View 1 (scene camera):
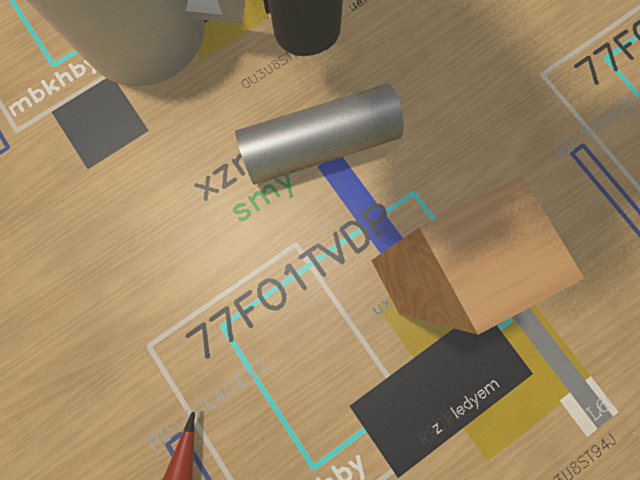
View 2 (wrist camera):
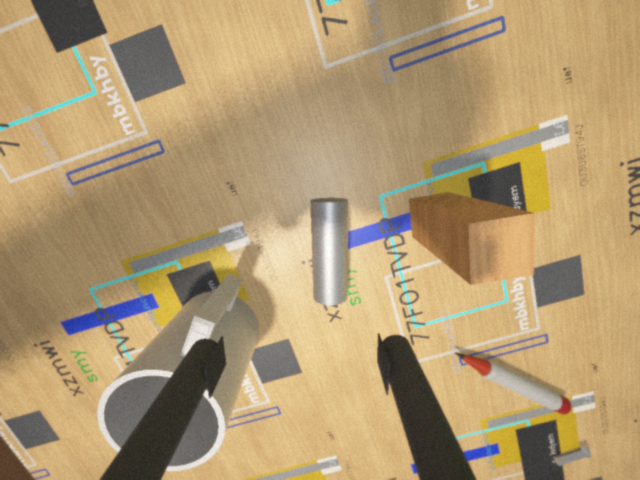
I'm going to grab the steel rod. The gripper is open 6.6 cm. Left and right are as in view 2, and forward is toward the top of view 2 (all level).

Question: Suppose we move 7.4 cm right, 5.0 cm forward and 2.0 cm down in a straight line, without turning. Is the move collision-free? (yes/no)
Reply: yes
